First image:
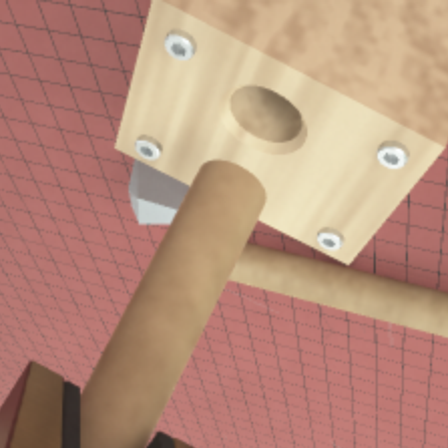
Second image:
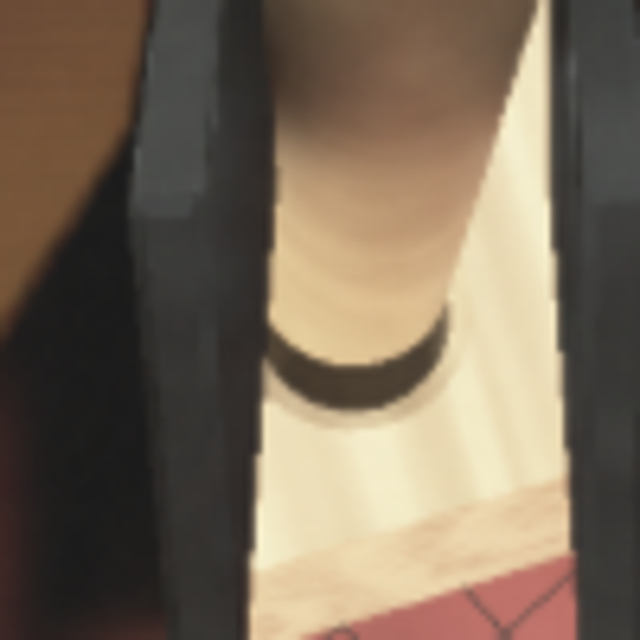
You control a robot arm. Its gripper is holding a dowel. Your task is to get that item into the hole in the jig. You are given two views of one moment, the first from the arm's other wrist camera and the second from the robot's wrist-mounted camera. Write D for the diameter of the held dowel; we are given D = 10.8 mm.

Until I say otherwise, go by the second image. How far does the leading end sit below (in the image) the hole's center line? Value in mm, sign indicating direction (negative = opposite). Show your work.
Leading end at [354, 268], hole at [353, 312]
Gap along the axis ≈ 12.4 mm
Pushed straight in, it lands at [354, 312]
Its miss has a component of 0.1 px down in the image
Scale that way ≈ 16.73 px/mm
Offset = 0.1 / 16.73 = 0.0 mm
Answer: 0.0
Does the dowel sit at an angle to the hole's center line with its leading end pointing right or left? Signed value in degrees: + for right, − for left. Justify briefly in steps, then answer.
Leading end at [354, 268]
30 mm back along its center line: [376, 134]
If it were straight, that would be at [352, 134]
The difference has a component of 24.0 px right
At about 21.82 px/mm, that's 24.0 / 21.82 = 1.1 mm
Its tail end leans asin(1.1 / 30) = 2° that way, so its leading end points left
Answer: -2
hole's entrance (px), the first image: [262, 121]
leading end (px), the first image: [232, 187]
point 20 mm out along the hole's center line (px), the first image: [213, 229]
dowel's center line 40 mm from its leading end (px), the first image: [113, 419]
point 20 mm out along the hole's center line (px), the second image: [352, 239]
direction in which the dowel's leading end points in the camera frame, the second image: [-0.17, 0.29, 0.94]
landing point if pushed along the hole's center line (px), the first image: [262, 121]
